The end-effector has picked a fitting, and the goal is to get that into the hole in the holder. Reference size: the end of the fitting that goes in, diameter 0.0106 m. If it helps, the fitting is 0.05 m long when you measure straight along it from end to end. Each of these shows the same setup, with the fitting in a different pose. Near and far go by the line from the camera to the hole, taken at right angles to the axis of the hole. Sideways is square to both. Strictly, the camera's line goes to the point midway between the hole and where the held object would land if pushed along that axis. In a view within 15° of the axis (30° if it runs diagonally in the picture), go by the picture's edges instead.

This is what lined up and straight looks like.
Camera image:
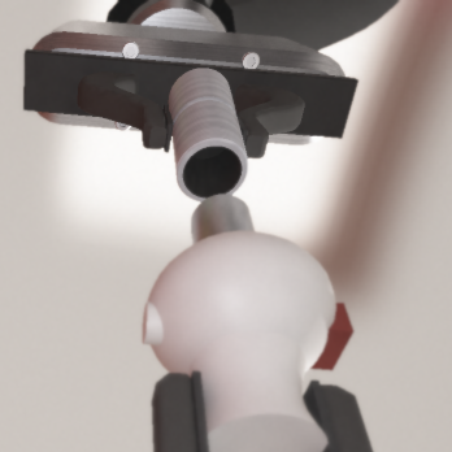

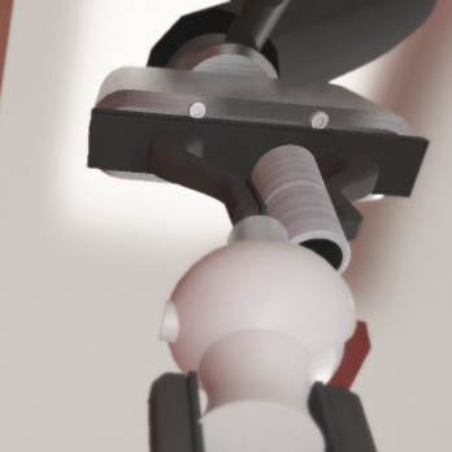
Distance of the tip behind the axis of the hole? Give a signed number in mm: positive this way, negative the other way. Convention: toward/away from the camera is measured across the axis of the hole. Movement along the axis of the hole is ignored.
-10.9

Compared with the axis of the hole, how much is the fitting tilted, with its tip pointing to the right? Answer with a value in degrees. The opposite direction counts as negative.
+6.1

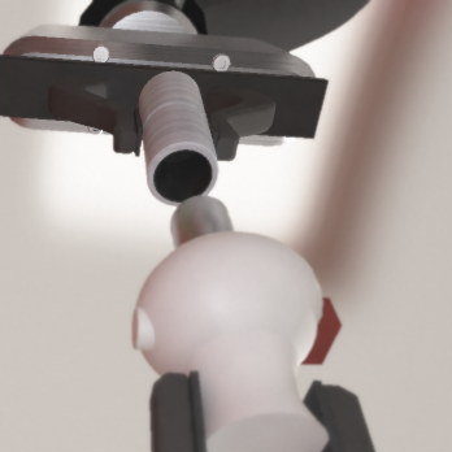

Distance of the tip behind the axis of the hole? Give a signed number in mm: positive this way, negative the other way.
+0.8

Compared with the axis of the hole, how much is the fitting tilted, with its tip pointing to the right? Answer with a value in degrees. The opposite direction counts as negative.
-2.5

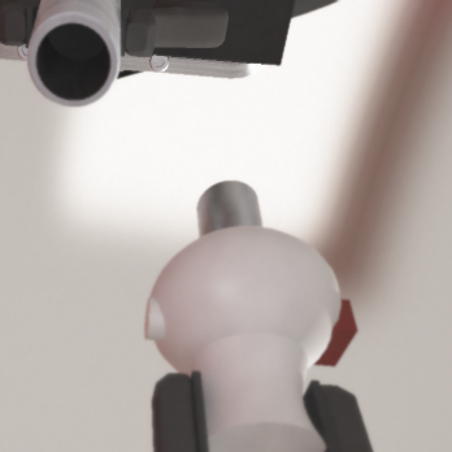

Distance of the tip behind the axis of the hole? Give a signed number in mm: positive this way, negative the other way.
+26.1

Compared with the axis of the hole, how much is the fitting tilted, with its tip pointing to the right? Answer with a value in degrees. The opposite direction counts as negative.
+1.5

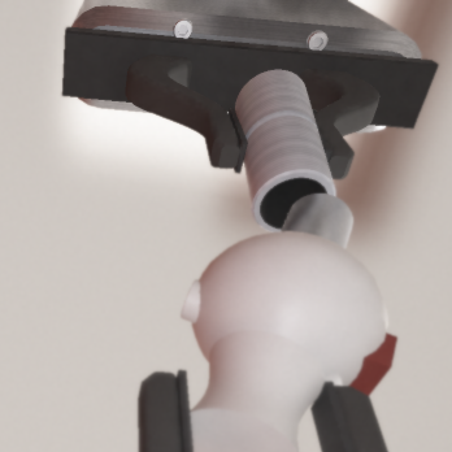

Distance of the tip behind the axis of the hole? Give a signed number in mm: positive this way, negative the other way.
+2.0

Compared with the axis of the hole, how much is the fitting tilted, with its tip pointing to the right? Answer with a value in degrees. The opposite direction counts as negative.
+19.1

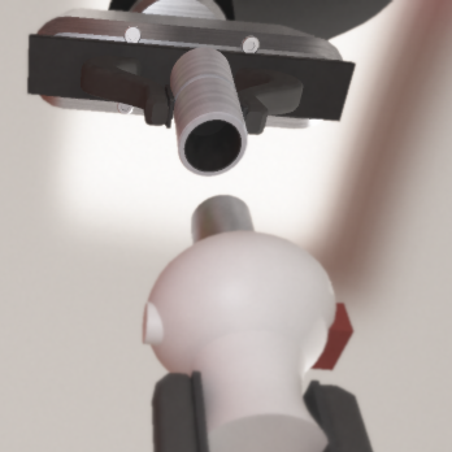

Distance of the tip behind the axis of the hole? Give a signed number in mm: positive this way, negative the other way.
+1.4

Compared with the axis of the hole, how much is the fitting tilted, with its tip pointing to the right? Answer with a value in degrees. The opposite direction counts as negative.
0.0

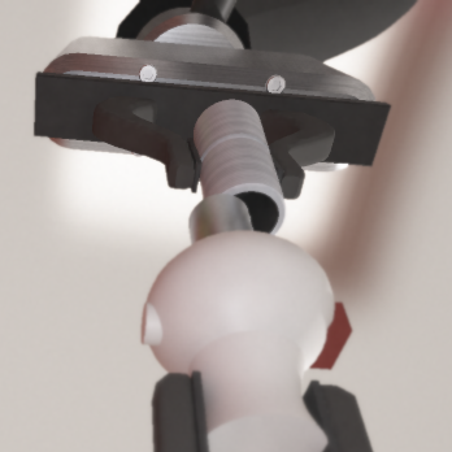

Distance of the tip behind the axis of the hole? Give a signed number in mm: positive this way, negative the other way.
-1.7

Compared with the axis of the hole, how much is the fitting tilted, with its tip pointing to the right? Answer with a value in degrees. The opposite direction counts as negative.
-0.4

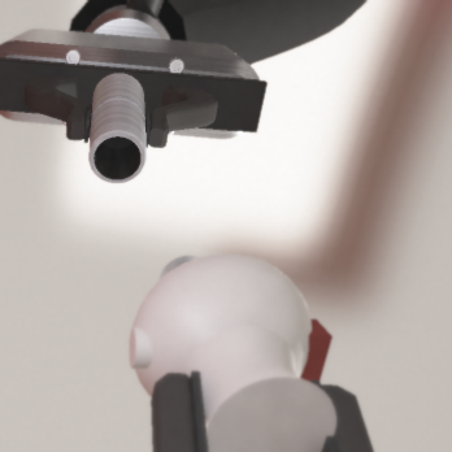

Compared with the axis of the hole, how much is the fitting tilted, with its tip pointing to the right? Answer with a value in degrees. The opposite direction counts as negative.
-8.1
